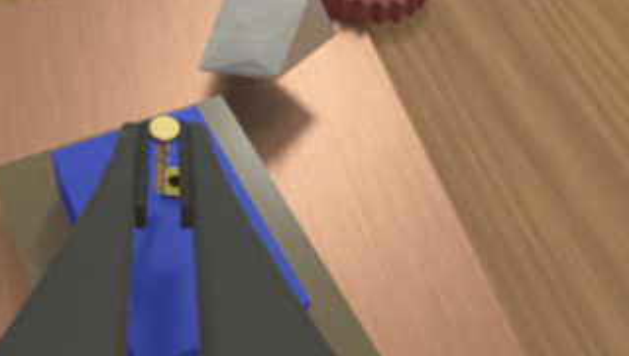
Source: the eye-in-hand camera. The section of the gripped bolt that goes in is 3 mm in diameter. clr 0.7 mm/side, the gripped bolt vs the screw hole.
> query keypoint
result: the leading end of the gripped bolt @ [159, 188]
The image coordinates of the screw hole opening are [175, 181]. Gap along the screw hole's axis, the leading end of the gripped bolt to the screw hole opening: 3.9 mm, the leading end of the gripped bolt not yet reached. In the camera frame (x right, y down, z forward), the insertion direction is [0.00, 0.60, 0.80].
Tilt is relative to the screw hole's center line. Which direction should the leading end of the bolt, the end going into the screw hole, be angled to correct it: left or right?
right
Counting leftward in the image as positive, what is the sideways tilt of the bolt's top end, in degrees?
-3°
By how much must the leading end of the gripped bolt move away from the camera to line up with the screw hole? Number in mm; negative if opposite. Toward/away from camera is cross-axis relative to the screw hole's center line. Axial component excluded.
5.2
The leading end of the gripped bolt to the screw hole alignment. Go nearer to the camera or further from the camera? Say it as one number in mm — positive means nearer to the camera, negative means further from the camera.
-5.2
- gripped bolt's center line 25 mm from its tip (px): [164, 129]
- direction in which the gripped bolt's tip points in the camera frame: [-0.04, 0.60, 0.80]
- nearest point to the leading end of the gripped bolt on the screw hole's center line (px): [175, 172]
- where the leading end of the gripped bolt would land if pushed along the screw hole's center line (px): [159, 196]
